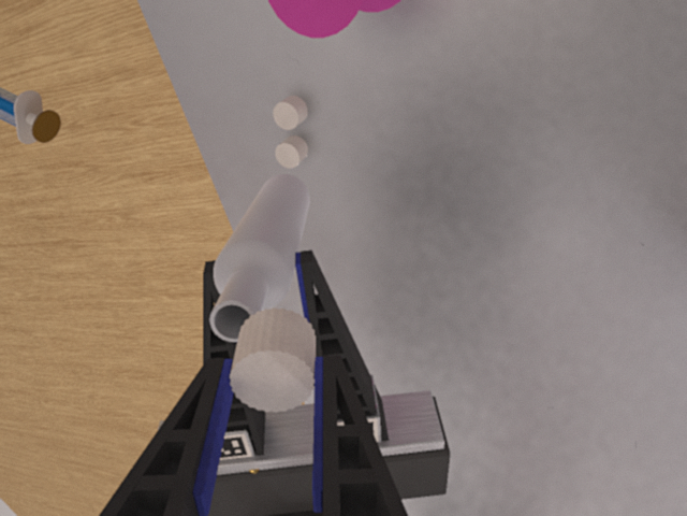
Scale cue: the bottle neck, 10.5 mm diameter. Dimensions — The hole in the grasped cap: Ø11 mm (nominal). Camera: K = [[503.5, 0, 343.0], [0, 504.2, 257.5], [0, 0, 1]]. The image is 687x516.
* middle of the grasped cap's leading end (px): (277, 338)
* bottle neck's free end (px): (233, 322)
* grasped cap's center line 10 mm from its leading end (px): (273, 370)
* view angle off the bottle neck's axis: 31°
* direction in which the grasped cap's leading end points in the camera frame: [-0.04, -0.52, 0.86]
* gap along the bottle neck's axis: 4.3 mm
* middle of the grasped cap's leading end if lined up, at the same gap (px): (229, 331)
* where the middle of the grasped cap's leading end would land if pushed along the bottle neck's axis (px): (279, 328)
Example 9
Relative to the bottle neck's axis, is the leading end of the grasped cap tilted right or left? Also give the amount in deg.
left, 5°
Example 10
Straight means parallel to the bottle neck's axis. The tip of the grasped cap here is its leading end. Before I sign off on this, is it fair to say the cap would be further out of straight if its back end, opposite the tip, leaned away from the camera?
Yes
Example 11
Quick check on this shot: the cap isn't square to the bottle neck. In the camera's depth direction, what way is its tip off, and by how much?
Toward the camera, 9°
